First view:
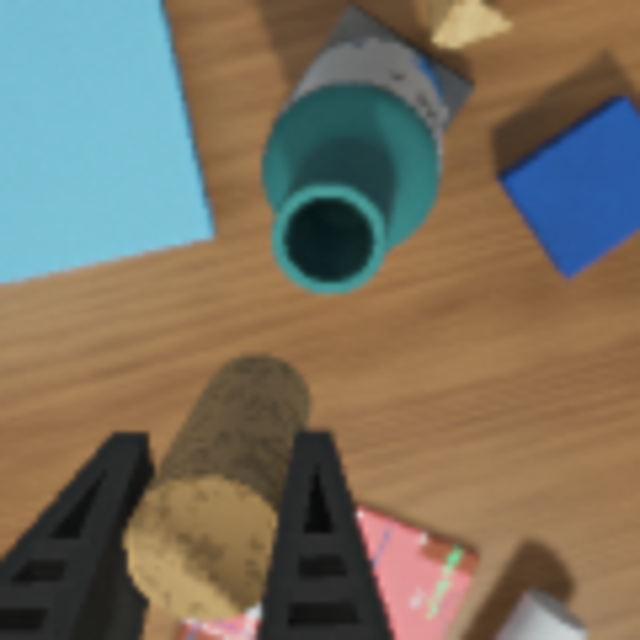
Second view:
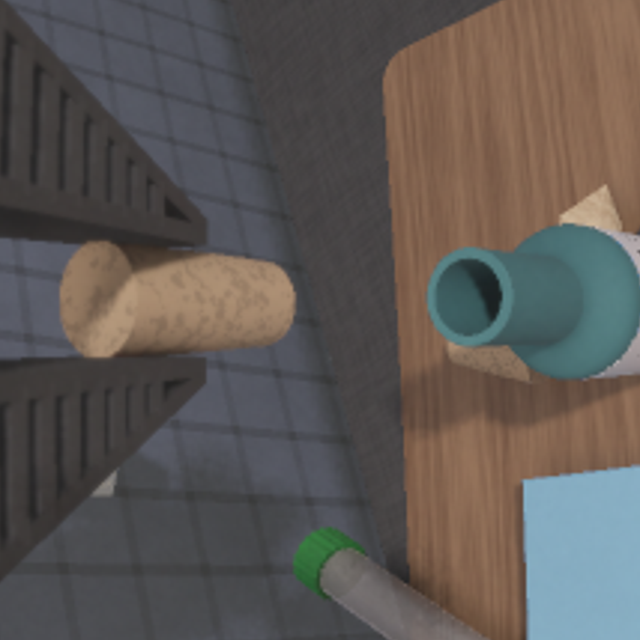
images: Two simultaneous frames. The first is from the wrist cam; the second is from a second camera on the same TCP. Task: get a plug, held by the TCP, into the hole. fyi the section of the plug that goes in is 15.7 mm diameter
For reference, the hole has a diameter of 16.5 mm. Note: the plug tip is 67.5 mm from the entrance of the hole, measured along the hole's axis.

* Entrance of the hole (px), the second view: (467, 297)
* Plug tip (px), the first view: (258, 403)
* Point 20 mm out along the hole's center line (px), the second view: (416, 294)
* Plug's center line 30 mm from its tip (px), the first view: (215, 523)
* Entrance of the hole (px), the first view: (329, 240)
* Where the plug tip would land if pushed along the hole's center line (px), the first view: (314, 244)
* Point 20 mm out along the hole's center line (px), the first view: (317, 276)
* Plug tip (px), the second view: (261, 303)
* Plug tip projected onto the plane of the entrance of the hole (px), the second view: (471, 309)

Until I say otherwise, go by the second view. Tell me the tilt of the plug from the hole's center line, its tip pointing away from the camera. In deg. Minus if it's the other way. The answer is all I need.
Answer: 0
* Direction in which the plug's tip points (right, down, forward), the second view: [0.64, 0.00, 0.77]
